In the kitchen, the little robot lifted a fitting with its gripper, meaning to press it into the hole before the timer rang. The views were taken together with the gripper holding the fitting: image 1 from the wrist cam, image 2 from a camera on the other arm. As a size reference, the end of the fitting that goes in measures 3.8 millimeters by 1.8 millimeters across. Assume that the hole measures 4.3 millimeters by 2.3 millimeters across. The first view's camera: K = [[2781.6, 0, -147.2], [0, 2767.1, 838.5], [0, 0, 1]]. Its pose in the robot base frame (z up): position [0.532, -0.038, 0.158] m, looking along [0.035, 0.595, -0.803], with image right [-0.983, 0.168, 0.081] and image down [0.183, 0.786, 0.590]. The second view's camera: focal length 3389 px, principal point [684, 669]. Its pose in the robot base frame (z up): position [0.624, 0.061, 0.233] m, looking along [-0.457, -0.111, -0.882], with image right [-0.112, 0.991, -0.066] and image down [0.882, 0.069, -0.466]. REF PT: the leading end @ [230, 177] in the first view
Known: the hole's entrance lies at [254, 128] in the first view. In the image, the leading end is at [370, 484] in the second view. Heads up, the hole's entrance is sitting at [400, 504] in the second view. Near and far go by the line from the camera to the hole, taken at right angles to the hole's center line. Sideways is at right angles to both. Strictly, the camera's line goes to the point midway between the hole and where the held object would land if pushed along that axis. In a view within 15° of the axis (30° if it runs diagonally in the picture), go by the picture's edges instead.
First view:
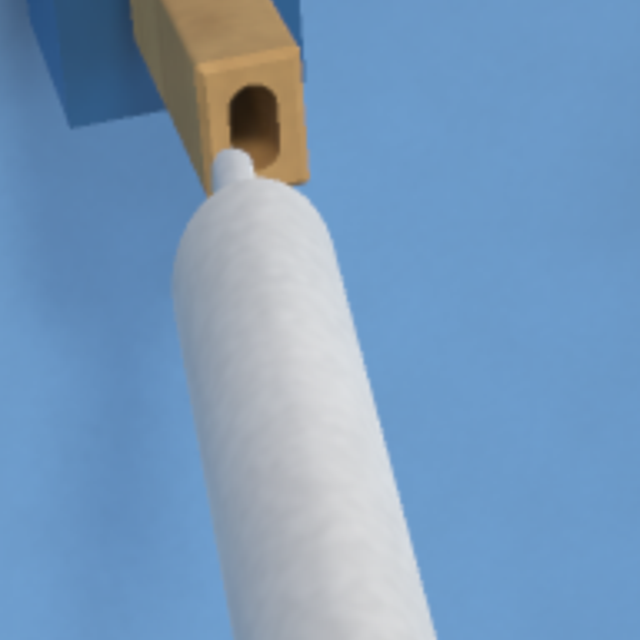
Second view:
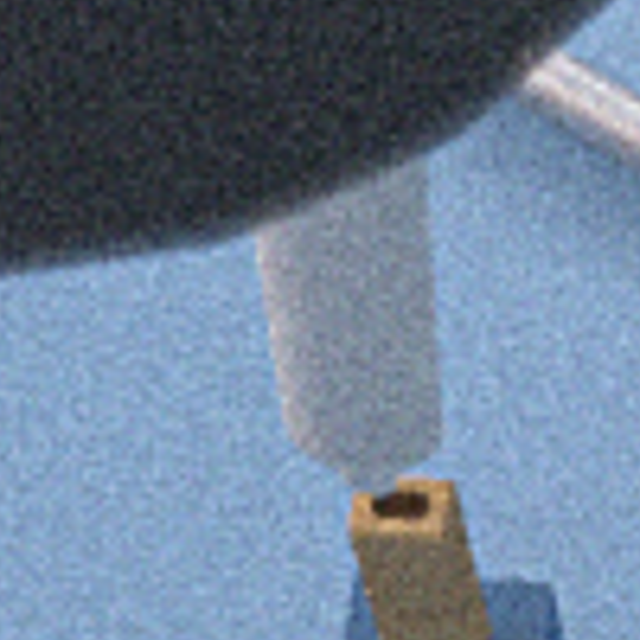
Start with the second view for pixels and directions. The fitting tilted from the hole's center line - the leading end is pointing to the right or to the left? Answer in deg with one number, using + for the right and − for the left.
-4
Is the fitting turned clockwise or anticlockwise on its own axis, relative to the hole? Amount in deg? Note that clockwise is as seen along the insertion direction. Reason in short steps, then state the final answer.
Across its leading end, its midline runs from [348, 480] to [392, 487]
Matched to the hole, that would run from [348, 481] to [392, 486]
So it's rolled about 2° clockwise
=> 2° clockwise
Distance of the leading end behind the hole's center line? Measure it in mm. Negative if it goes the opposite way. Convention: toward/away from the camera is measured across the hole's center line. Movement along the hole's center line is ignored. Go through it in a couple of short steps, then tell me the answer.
The second view: leading end at [370, 484], hole at [400, 504]
The first view: leading end at [230, 177], hole at [254, 128]
Let g be the gap along the axis, d the offset away from the second view's camera, and s the offset to the right in the second view
s ≈ -1.6 mm
In the second view it looks 1.8 mm out along the axis: 0.53 g + 0.85 d + 0.01 s = 1.8
In the first view it looks -1.9 mm across the axis (right is positive): 1.0 d + 0.03 s = -1.9
Solving: g = 6.4 mm, d = -1.9 mm
=> -1.9
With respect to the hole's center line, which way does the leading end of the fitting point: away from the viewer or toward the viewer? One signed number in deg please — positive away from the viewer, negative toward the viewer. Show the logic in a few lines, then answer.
Leading end at [370, 484]
30 mm back along its center line: [345, 260]
If it were straight, that would be at [293, 217]
The difference has a component of 52.1 px toward the viewer
At about 14.13 px/mm, that's 52.1 / 14.13 = 3.7 mm
Its back end leans asin(3.7 / 30) = 7° that way, so its leading end points away from the viewer
=> 7
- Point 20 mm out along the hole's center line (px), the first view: [352, 318]
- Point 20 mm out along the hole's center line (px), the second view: [355, 341]
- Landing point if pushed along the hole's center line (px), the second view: [384, 533]
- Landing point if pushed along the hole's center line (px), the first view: [203, 122]
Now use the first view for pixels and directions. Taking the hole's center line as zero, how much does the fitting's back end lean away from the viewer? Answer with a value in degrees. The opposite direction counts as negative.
5
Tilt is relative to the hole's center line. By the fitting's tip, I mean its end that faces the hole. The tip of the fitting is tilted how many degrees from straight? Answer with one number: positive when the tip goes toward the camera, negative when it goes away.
+5°
